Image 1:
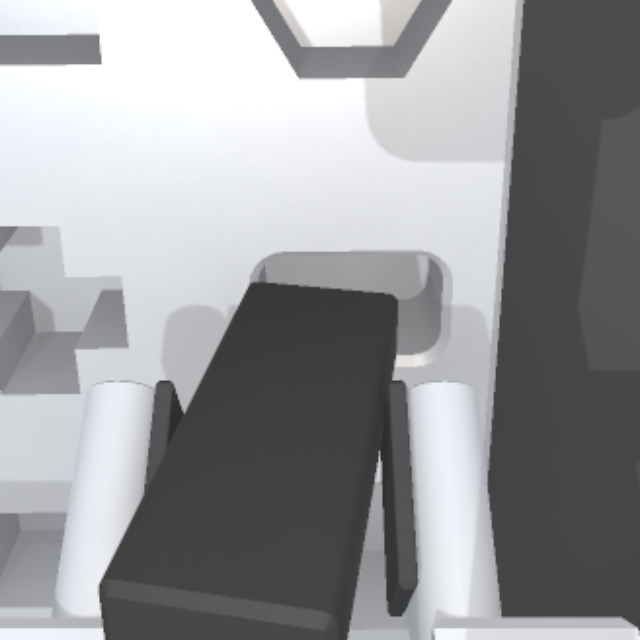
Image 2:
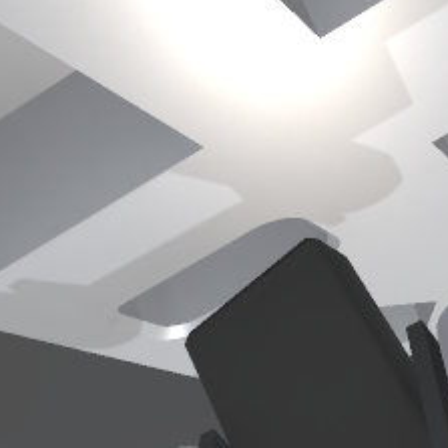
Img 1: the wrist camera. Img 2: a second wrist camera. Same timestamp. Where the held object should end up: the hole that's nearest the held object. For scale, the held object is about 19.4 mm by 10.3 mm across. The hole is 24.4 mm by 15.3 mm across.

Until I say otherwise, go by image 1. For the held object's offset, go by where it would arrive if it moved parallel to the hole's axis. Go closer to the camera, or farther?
Farther.
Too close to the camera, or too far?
Too close.
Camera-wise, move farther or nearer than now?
Farther
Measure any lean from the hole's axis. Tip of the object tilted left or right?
Right
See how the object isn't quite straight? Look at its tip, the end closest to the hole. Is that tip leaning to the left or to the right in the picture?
Right
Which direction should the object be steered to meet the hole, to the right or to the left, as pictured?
It should be steered to the right.
